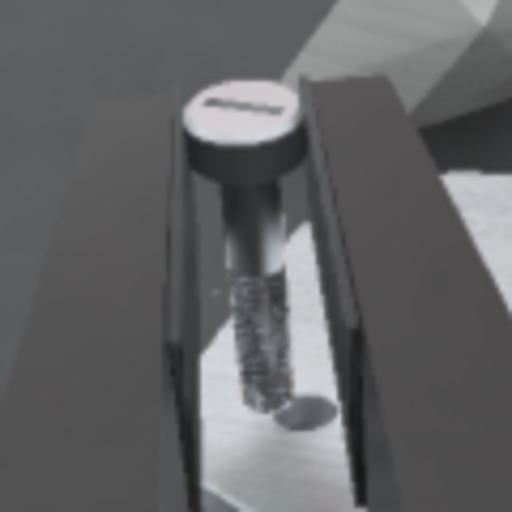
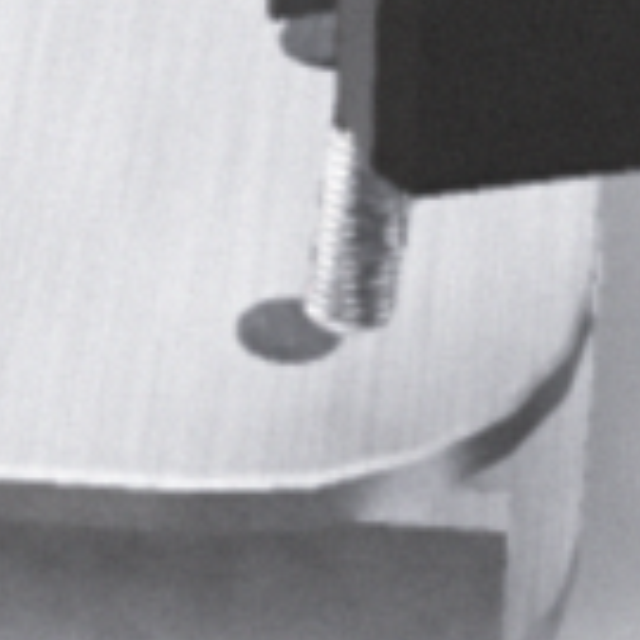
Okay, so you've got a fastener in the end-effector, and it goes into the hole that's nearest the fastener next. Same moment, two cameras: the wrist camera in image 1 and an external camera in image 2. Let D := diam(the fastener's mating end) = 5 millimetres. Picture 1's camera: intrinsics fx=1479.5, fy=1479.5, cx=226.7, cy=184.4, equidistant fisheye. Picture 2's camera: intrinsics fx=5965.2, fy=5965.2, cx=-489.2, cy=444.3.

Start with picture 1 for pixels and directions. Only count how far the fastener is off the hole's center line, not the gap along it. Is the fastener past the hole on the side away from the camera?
No

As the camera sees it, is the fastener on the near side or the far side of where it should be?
the near side

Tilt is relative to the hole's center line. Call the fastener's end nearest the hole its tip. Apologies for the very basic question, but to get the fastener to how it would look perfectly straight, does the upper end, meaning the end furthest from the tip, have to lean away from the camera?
Yes

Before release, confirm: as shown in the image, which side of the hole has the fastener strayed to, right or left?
Left

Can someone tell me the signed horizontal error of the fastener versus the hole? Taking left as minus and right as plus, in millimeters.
-3.2 mm
